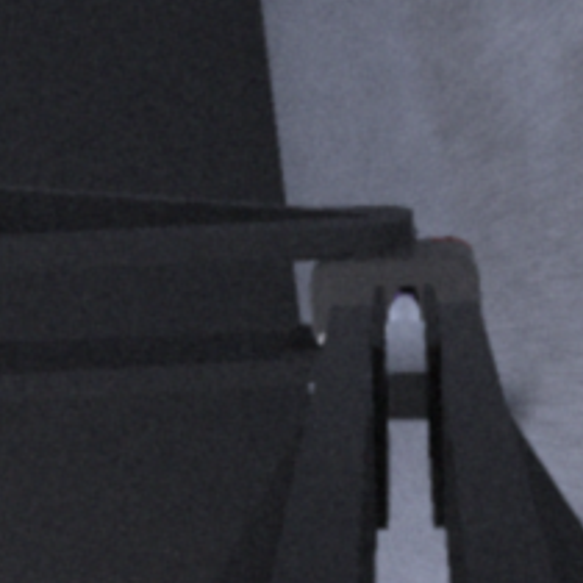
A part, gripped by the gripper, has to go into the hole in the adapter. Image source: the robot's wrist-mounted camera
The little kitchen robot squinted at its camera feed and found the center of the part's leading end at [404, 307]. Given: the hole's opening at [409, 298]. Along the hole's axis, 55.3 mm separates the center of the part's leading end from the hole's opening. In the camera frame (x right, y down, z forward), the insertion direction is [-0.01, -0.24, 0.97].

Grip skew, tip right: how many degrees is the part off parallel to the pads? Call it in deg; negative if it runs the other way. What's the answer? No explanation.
0
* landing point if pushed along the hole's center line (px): [402, 233]
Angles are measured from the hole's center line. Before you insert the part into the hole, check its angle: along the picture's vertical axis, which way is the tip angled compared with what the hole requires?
Down
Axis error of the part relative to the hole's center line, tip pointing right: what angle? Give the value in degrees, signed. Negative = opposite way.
0
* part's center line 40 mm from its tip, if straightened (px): [406, 387]
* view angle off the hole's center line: 14°
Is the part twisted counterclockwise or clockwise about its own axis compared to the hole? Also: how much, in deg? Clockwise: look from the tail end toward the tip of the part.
clockwise, 2°
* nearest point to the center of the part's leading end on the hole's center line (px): [413, 387]
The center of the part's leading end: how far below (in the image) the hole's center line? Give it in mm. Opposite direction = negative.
-12
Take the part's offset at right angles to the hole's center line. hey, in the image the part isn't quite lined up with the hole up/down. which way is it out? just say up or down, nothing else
up
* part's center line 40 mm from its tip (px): [406, 376]
